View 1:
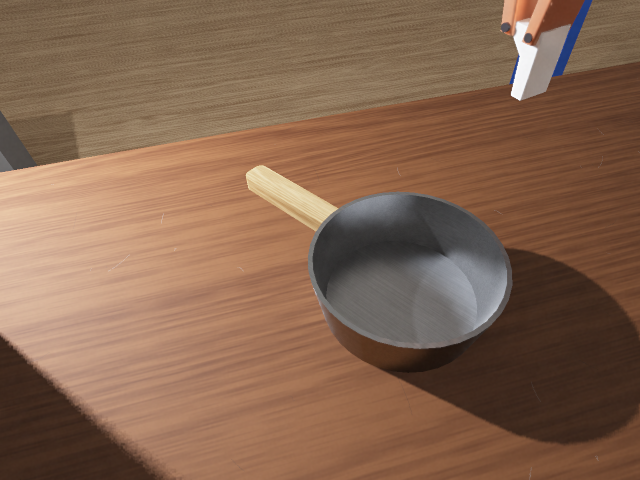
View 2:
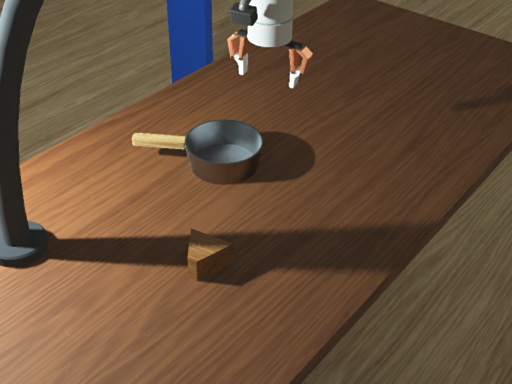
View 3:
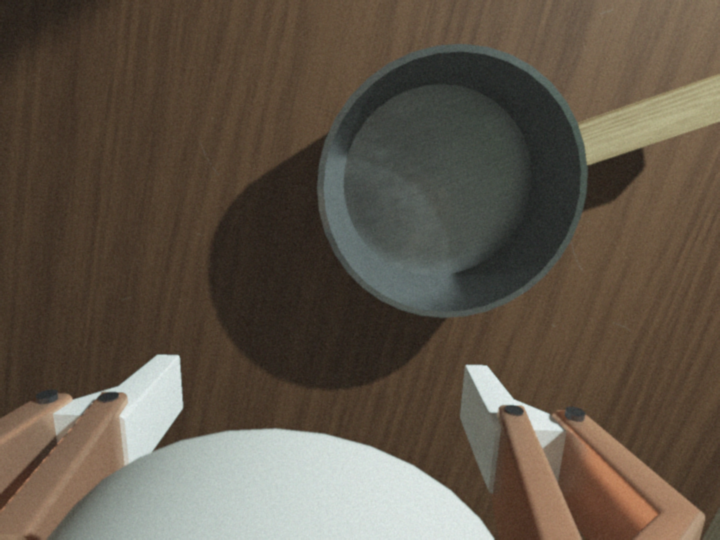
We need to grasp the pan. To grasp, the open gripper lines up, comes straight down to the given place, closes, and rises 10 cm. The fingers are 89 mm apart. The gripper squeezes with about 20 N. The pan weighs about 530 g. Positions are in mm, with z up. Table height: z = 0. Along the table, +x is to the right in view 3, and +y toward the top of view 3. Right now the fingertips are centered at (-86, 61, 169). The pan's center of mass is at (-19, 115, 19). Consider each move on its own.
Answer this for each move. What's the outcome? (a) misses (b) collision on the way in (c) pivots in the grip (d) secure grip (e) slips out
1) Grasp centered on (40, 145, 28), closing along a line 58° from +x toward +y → c
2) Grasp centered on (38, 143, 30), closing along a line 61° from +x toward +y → c
